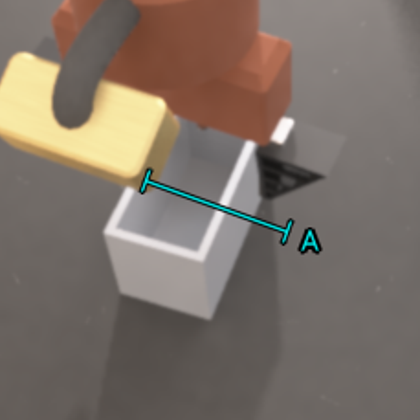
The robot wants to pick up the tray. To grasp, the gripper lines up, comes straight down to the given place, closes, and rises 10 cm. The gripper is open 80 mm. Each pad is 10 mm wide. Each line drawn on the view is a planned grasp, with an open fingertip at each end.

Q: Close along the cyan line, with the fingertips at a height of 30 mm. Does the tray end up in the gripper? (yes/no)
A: yes
